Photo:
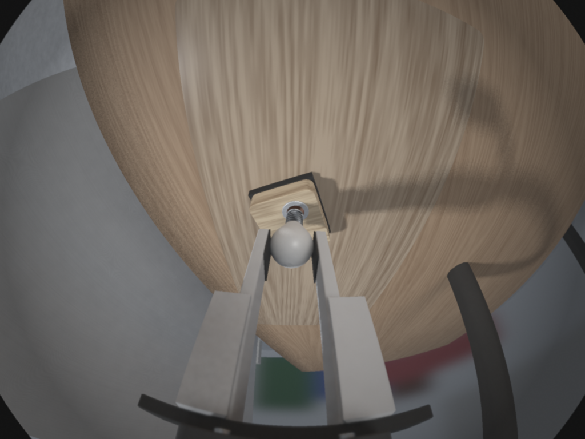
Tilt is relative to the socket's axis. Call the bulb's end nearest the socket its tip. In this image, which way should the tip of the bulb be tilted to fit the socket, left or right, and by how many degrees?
Left, 5 degrees
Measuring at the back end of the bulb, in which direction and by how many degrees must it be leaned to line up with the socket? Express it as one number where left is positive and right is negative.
-5°
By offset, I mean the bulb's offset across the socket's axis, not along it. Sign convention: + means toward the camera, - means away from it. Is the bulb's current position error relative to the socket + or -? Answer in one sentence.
The error is +.
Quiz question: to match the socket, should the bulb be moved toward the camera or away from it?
Away from it
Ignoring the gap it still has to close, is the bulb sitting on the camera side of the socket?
Yes
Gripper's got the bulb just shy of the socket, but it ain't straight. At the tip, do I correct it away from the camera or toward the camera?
Away
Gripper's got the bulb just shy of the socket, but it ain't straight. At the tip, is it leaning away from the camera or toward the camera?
Toward
